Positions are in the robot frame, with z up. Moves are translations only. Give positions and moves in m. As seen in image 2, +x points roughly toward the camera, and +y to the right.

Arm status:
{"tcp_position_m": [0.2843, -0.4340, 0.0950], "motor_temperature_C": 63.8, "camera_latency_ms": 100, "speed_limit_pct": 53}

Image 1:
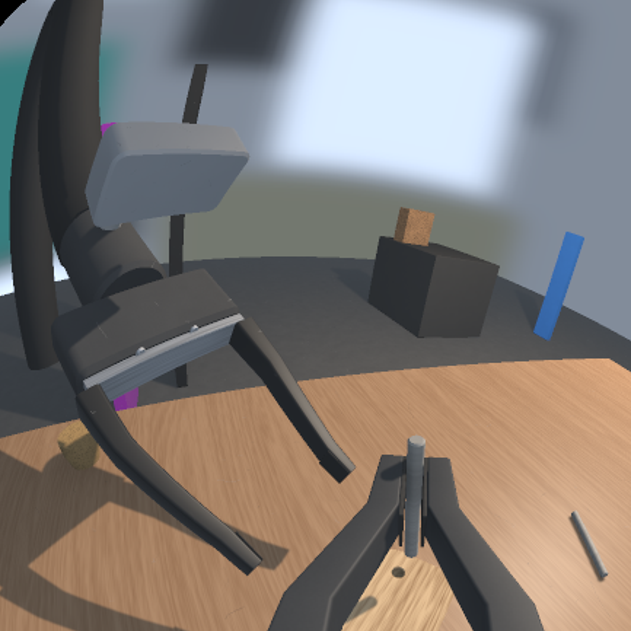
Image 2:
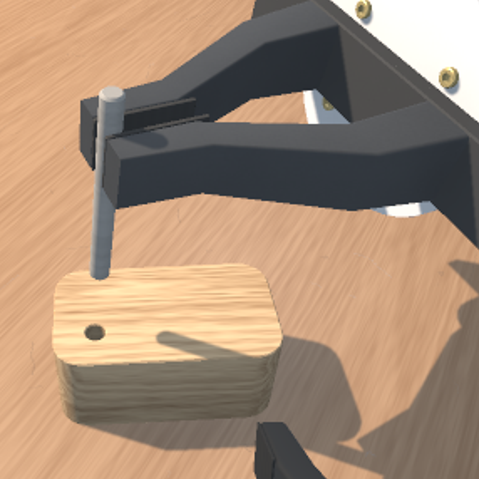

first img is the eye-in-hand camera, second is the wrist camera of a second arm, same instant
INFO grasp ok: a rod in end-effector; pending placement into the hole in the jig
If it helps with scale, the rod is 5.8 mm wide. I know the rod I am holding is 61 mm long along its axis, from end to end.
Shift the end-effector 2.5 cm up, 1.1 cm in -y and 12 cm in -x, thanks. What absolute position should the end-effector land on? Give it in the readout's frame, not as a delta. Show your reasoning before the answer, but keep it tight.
Now at [0.2843, -0.4340, 0.0950]
Move by [-0.1200, -0.0110, 0.0250]
x: 0.2843 - 0.1200 = 0.1643
y: -0.4340 - 0.0110 = -0.4450
z: 0.0950 + 0.0250 = 0.1200
Answer: [0.1643, -0.4450, 0.1200]
